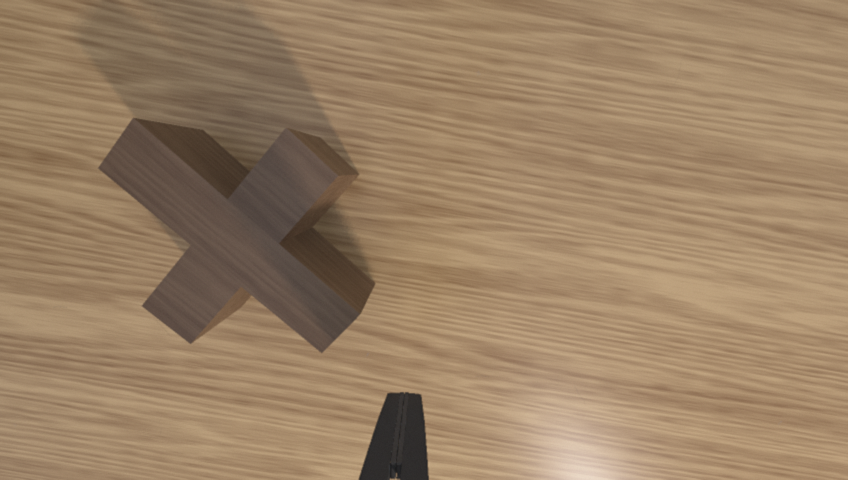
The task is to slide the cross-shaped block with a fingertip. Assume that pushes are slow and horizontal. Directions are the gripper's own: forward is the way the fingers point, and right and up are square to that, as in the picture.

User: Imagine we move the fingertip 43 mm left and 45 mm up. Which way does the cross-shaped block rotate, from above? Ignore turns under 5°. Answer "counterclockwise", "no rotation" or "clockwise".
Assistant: no rotation
